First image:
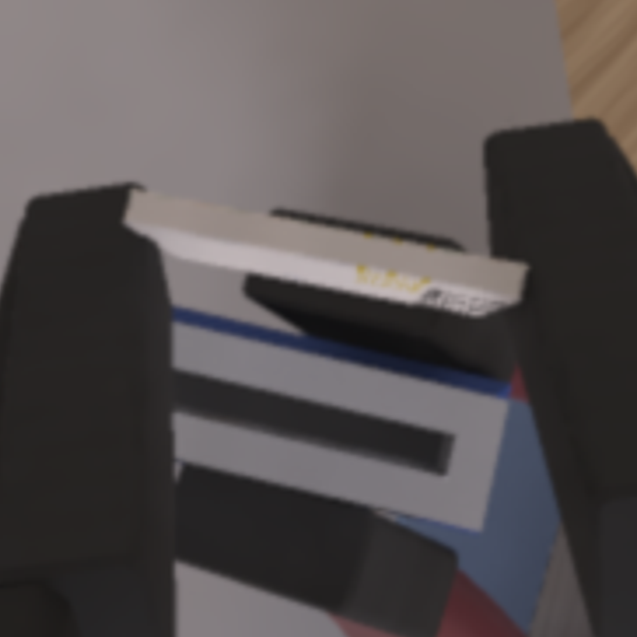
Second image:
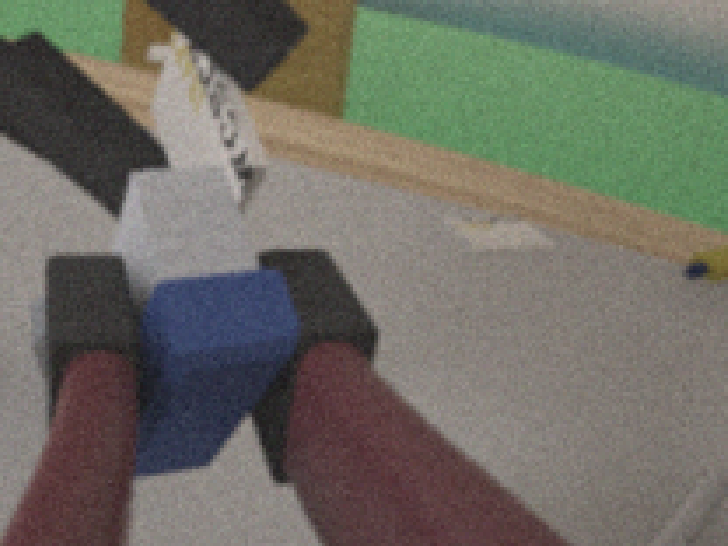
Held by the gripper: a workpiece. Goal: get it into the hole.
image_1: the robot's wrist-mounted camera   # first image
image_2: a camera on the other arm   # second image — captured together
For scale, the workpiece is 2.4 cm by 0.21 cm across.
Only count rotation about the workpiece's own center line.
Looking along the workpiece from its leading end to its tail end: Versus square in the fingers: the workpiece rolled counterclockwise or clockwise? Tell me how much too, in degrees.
Counterclockwise, 19°
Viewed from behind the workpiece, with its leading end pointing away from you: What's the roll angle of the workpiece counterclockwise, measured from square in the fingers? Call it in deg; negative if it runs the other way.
-19
